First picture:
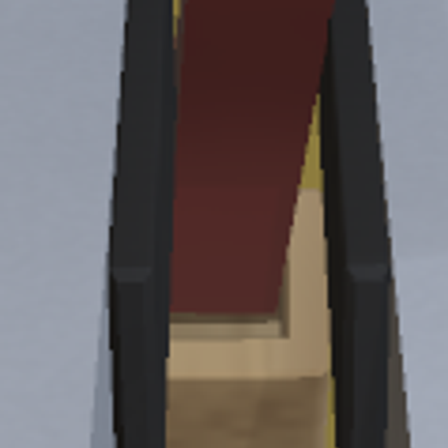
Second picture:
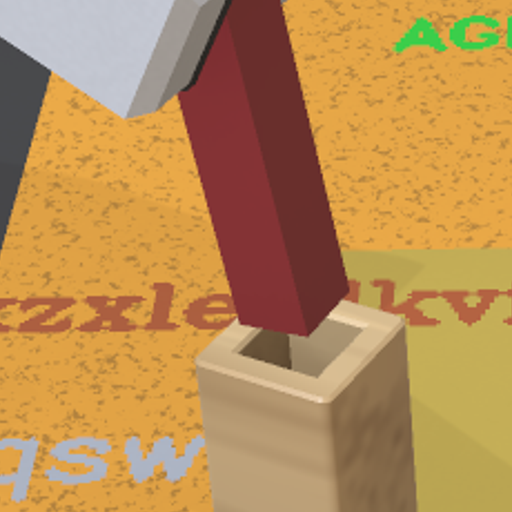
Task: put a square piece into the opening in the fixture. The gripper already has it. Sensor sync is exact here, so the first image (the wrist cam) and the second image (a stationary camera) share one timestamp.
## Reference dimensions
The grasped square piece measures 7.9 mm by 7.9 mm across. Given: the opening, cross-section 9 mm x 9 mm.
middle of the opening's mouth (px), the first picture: [222, 278]
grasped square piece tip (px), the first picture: [221, 261]
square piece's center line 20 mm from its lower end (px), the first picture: [233, 156]
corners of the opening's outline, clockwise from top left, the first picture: [161, 225], [282, 223], [284, 333], [160, 335]
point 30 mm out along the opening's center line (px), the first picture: [215, 66]
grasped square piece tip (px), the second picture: [295, 307]
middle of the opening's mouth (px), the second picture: [300, 337]
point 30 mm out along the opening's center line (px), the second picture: [274, 66]
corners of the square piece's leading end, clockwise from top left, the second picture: [282, 279], [350, 290], [308, 337], [239, 324]
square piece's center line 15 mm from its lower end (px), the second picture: [261, 175]
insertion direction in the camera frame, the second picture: [0.04, 0.77, 0.63]
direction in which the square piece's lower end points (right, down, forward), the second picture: [0.17, 0.77, 0.62]
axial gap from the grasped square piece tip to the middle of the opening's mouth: 3 mm
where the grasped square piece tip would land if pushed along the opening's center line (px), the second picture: [297, 336]
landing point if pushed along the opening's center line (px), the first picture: [221, 282]
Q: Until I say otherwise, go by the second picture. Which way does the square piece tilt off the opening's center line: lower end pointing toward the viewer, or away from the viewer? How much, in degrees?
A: toward, 1.5 deg
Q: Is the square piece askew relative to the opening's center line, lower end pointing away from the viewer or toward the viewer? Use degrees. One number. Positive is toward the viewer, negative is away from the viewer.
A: 1.5
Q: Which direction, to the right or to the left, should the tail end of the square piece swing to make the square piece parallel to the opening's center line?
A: right
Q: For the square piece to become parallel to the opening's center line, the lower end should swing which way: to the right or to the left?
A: left
